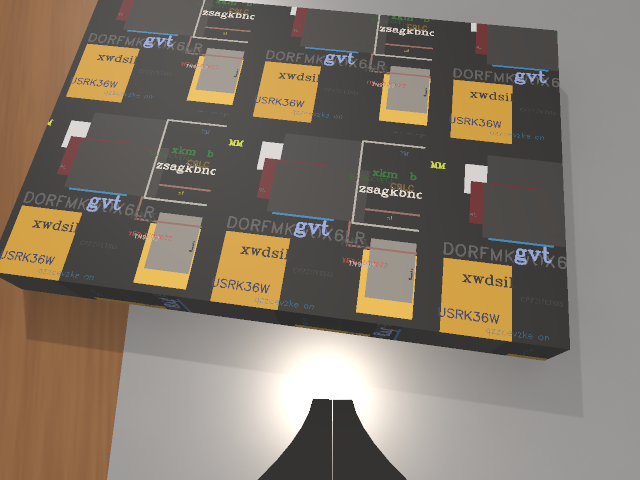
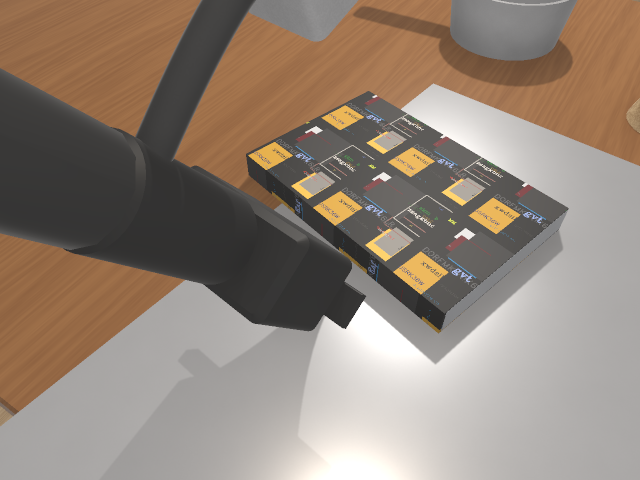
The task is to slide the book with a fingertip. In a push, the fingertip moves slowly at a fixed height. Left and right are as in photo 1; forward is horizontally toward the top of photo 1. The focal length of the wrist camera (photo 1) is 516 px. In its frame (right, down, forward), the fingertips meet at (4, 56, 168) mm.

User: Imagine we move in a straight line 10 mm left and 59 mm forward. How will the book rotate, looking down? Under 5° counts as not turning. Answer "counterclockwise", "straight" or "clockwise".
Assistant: straight

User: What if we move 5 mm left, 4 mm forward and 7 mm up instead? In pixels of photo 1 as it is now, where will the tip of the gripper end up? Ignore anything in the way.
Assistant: (315, 396)
